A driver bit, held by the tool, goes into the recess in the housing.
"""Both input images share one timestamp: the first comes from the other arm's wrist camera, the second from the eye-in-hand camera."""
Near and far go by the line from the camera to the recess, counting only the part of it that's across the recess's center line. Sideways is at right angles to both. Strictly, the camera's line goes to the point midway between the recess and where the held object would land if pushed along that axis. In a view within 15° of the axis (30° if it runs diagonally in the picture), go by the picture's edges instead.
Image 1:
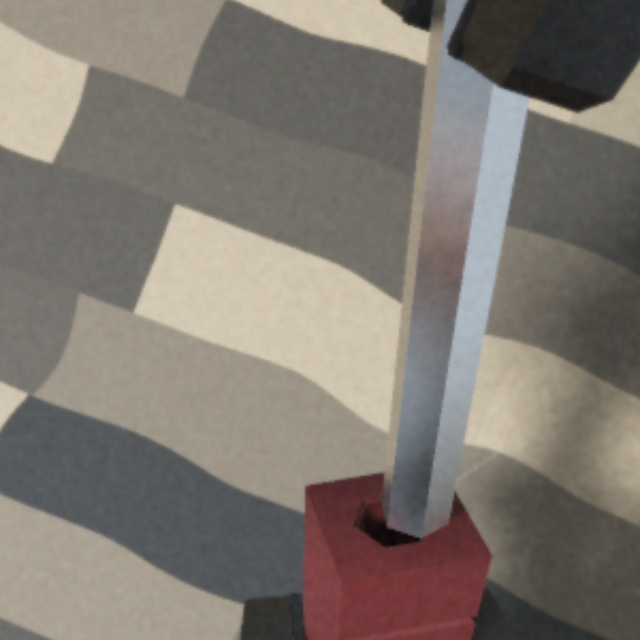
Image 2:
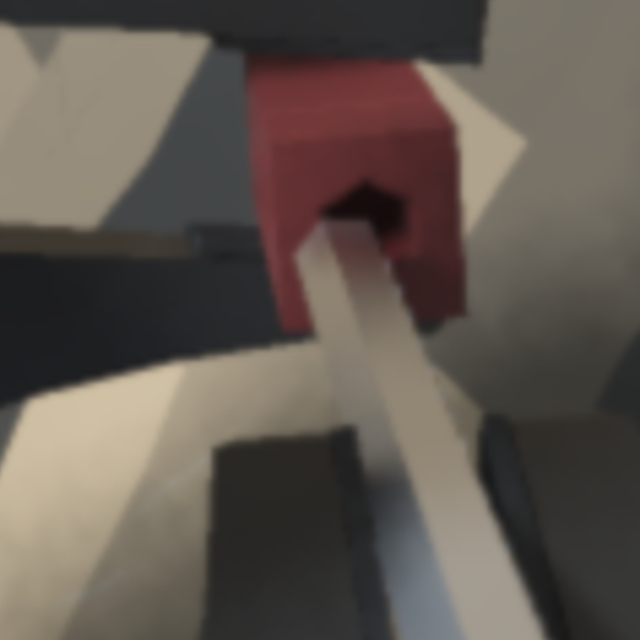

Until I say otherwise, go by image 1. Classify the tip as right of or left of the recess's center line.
right
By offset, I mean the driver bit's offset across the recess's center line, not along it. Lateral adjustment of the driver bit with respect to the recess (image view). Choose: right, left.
Left
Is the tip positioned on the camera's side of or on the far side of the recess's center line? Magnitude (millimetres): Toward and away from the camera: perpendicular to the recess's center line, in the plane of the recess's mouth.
camera's side, 1.2 mm
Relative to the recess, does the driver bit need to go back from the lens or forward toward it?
Back from the lens, 1.2 mm.
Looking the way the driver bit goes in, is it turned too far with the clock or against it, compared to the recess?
Against it
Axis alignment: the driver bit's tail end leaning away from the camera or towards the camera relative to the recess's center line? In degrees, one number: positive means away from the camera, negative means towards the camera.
0
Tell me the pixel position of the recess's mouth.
(393, 518)
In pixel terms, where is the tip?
(414, 515)
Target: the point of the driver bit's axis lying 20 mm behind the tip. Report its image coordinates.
(459, 204)
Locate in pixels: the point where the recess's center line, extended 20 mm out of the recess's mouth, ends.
(428, 226)
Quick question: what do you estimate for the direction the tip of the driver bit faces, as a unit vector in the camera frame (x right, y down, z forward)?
[0.08, 0.72, 0.69]
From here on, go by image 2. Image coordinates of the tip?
(340, 256)
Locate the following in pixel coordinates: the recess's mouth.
(369, 231)
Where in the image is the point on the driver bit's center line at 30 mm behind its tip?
(432, 519)
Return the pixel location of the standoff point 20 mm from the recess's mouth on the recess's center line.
(429, 375)
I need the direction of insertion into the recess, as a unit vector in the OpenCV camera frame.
[0.07, -0.26, 0.96]
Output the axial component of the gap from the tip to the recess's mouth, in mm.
1.6 mm
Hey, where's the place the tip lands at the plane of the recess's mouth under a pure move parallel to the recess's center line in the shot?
(337, 246)
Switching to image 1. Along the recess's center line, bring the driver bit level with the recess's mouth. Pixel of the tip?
(411, 533)
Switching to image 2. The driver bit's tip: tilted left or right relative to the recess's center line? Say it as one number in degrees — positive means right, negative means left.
0
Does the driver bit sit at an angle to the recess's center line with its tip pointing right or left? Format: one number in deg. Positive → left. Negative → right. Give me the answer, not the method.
0
